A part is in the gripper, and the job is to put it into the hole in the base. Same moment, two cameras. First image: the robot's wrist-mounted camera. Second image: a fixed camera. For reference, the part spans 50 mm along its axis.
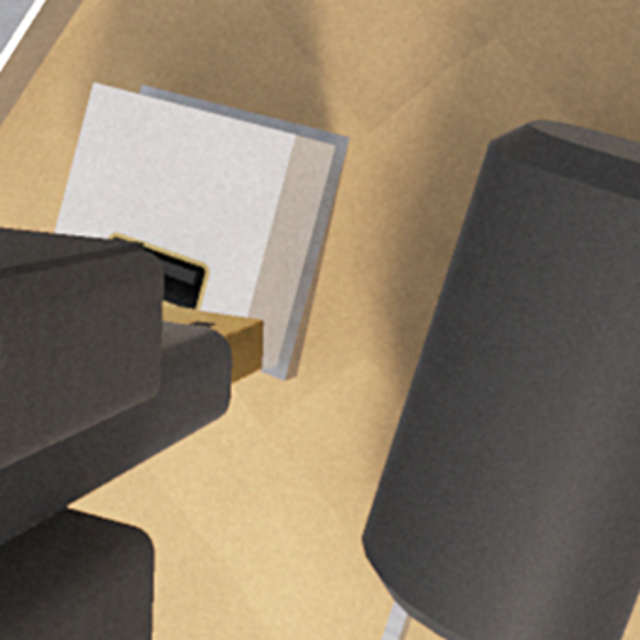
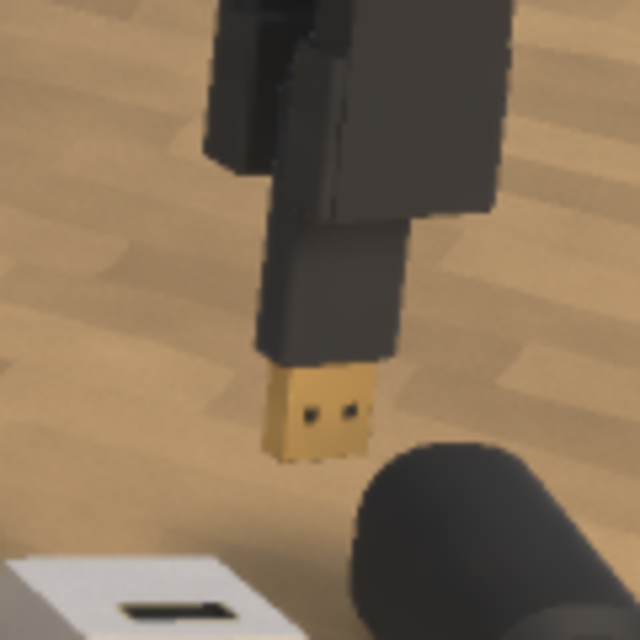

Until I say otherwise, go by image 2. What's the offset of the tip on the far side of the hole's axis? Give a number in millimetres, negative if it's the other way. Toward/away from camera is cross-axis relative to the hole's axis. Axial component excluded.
6
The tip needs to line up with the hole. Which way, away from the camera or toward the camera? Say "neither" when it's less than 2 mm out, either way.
toward
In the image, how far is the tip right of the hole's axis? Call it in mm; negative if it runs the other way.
14
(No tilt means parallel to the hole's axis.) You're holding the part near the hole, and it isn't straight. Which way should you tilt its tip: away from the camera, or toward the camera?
toward
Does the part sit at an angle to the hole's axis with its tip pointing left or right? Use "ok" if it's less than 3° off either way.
ok
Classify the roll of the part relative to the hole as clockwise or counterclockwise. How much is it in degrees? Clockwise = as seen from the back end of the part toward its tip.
12° counterclockwise
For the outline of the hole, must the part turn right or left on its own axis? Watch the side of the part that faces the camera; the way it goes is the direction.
left
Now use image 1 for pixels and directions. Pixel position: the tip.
(202, 334)
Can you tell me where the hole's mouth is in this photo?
(152, 272)
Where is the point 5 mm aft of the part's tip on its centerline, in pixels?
(177, 344)
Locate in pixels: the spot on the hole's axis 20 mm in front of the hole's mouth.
(59, 278)
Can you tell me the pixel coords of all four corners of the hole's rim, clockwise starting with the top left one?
(112, 234), (207, 268), (195, 313), (101, 277)
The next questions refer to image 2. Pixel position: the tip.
(314, 453)
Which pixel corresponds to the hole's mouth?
(178, 612)
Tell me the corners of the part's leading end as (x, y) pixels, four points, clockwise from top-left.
(259, 450), (345, 441), (368, 456), (282, 465)
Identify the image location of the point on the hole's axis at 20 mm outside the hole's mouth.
(188, 441)
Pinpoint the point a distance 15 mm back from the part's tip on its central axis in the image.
(327, 329)
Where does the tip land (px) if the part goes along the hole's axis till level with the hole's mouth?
(304, 611)
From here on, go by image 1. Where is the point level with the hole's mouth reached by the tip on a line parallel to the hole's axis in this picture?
(274, 320)
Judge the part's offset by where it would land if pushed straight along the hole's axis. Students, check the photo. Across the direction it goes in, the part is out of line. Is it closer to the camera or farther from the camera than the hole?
Closer
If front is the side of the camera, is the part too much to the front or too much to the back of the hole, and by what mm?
Too much to the front, 14 mm.
